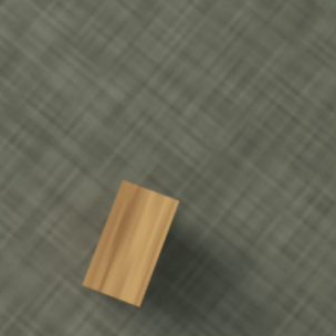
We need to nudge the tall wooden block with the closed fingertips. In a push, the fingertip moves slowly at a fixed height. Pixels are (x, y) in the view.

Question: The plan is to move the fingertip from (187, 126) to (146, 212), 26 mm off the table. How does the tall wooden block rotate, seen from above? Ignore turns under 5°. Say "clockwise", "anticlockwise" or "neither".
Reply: neither
